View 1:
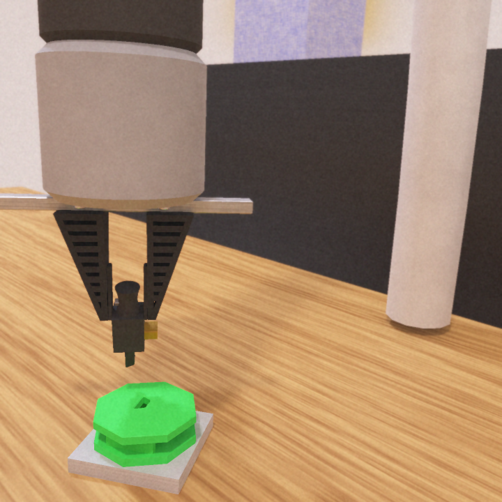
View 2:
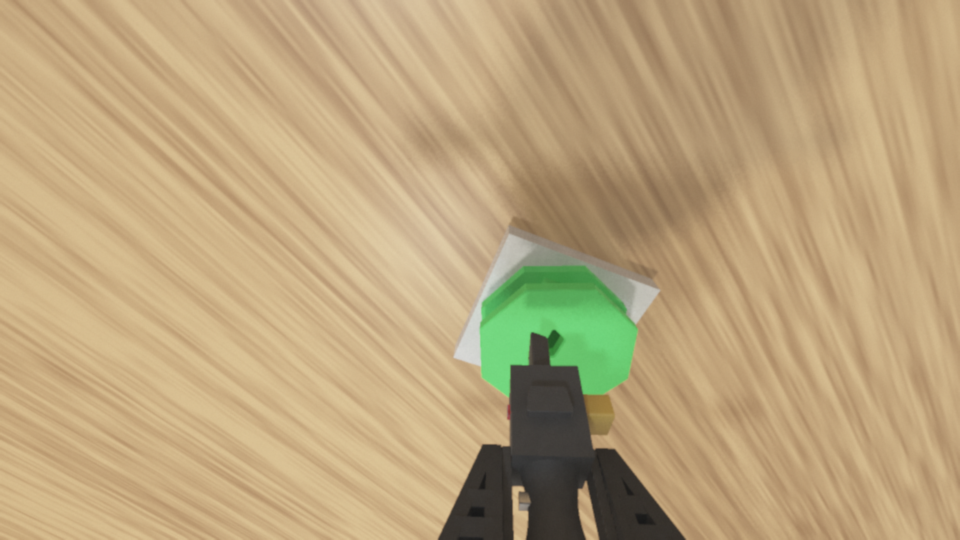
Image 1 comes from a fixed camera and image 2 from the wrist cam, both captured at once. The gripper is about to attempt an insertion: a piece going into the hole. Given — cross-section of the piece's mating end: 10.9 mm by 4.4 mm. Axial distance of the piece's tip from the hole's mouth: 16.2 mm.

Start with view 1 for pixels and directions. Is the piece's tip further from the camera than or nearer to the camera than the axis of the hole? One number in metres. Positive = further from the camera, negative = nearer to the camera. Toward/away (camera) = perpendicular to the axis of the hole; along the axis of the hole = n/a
0.0137
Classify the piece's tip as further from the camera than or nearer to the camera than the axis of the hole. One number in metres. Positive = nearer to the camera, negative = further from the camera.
-0.0137
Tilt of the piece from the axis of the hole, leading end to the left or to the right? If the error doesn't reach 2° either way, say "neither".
neither
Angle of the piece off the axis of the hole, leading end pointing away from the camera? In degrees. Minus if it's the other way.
12.8
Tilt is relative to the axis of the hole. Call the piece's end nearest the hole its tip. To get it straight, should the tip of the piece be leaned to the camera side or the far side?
Lean it 12.8° to the camera side.
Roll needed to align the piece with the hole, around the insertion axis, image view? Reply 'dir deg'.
cw 22.0
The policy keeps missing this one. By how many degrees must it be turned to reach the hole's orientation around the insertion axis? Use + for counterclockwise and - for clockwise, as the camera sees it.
-22.0°
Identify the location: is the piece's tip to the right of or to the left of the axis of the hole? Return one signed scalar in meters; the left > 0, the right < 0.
0.0060
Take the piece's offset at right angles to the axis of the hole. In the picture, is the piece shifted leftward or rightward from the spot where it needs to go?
It's shifted leftward.
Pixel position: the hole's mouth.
(143, 402)
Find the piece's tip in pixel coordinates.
(130, 360)
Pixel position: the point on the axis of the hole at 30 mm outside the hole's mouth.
(142, 346)
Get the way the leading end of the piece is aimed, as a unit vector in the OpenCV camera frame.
[-0.07, 0.88, 0.46]
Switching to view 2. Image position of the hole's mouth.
(552, 345)
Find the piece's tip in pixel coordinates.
(537, 345)
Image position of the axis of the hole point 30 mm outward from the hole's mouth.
(568, 427)
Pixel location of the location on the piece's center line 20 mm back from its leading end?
(544, 419)
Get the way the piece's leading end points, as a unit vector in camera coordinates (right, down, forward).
[0.04, -0.65, 0.76]
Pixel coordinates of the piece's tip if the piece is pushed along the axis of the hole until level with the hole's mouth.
(532, 309)
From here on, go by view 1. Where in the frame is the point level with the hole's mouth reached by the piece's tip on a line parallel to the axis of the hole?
(130, 389)
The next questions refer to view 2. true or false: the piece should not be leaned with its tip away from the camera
false
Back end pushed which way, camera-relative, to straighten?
Toward the camera.
